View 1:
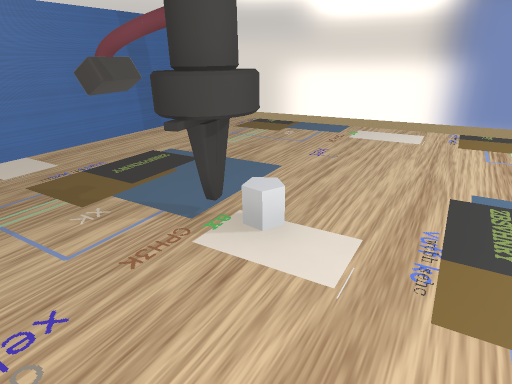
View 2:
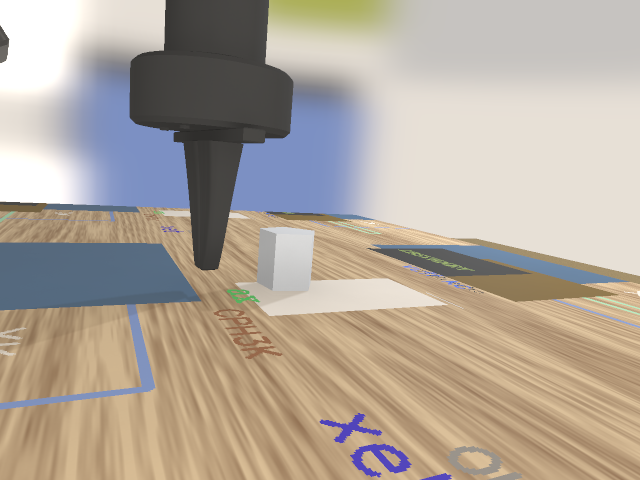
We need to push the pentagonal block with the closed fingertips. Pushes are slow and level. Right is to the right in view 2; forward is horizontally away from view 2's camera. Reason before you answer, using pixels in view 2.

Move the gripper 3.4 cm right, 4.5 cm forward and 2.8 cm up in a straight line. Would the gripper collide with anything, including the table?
Path of the gripper's tip: [206, 268] to [278, 215]
Height above the table: 1.2 cm to 4.0 cm
After 3.5 cm, a finger hits the pentagonal block at [261, 228].
Answer: Yes.
